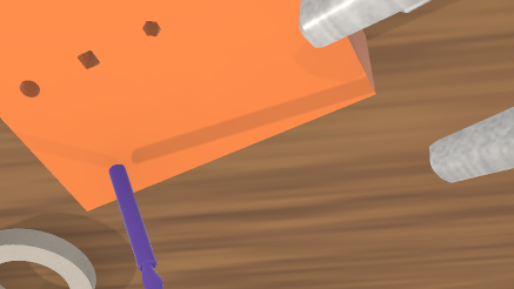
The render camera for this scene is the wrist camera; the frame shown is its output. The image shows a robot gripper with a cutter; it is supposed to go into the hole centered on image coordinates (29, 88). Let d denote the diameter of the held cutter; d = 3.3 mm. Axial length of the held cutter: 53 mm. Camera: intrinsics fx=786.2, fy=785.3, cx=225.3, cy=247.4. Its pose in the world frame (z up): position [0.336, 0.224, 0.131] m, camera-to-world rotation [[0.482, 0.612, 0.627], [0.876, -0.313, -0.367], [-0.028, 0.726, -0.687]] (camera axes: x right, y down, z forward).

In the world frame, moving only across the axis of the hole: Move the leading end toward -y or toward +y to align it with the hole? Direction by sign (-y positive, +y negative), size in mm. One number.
3.9
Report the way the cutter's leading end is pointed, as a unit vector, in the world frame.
[-0.23, -0.25, -0.94]
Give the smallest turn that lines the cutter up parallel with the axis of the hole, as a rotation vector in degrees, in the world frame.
[14, -14, 0]
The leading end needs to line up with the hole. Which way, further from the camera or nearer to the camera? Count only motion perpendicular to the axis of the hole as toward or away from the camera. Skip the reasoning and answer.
nearer
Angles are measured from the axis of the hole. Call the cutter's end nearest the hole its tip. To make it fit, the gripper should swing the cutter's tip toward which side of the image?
Right
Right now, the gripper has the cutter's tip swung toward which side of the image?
Left
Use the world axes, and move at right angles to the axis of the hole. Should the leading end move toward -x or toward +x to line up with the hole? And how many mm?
21.2 mm -x
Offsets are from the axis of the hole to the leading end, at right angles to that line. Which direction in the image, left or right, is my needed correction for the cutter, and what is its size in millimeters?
Left, 18.3 mm
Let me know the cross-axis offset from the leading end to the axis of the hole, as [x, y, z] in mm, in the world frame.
[-21.2, -3.9, 0.0]
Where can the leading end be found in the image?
(116, 169)
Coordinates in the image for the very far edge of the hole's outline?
(28, 96)
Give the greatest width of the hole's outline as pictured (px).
21
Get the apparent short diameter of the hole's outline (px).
16
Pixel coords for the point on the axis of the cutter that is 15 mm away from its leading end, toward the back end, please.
(135, 228)
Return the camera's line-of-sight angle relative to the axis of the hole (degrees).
38
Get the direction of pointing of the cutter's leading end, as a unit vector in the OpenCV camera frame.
[-0.30, -0.75, 0.59]
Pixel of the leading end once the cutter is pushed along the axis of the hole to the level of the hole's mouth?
(117, 163)
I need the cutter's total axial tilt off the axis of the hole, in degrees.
20
